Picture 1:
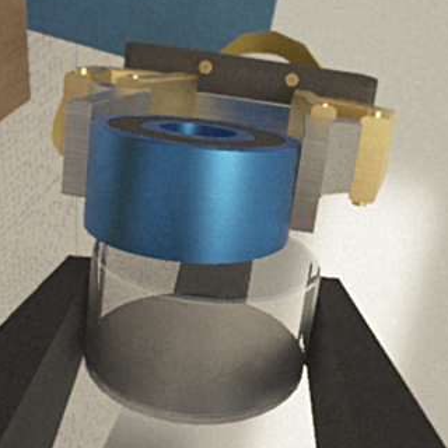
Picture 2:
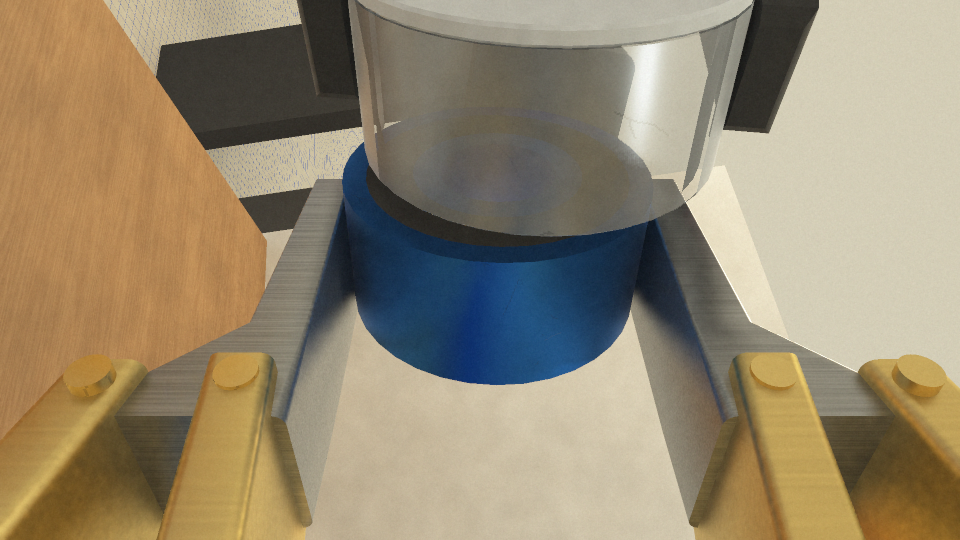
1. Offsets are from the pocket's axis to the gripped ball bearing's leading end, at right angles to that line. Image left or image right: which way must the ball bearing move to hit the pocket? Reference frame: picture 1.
Image right

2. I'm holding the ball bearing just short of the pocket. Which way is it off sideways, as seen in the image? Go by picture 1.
Left.

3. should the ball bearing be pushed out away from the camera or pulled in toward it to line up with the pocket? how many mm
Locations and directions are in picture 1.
pulled in toward the camera, 2.9 mm

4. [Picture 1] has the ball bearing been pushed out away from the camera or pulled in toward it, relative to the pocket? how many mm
pushed out away from the camera, 2.9 mm

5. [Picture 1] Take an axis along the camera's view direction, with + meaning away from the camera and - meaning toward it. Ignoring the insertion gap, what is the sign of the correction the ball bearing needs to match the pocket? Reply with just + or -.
-
